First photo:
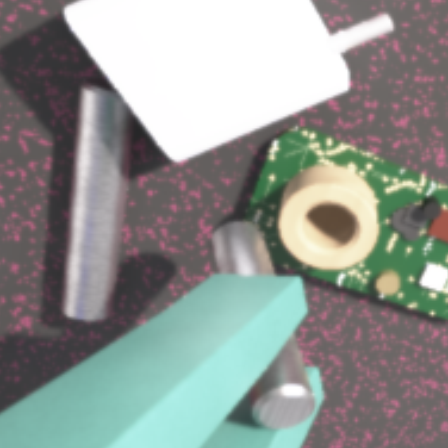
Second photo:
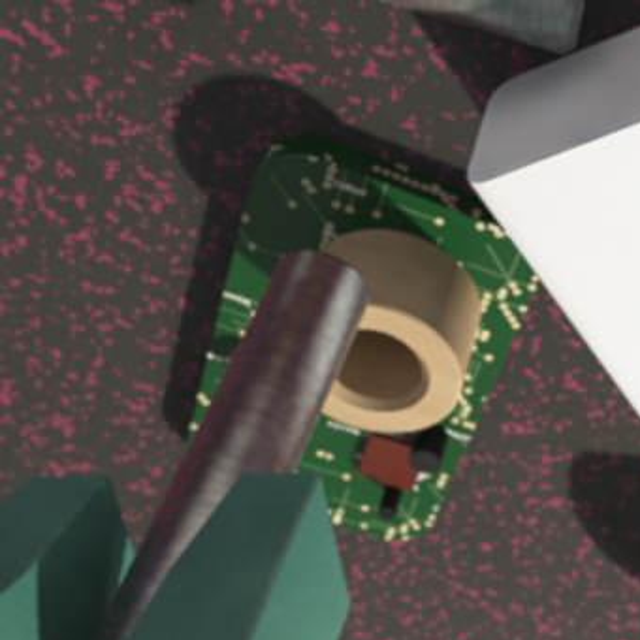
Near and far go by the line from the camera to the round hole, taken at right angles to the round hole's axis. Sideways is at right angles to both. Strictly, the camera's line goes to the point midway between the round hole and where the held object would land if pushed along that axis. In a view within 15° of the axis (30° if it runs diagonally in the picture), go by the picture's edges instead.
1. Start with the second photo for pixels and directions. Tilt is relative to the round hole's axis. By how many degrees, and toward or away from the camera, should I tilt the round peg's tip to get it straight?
15 degrees, away from the camera.

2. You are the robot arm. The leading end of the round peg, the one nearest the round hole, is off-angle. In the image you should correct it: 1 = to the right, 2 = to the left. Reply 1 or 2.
2

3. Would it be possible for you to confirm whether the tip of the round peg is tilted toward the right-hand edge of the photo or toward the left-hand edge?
It is tilted toward the right-hand edge.

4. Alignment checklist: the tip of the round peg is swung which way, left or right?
right

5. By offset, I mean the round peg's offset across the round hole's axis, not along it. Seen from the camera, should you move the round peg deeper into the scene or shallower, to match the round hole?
Deeper

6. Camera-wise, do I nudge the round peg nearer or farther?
farther

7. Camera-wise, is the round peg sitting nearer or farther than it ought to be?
nearer

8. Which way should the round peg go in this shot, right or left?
It should go right.
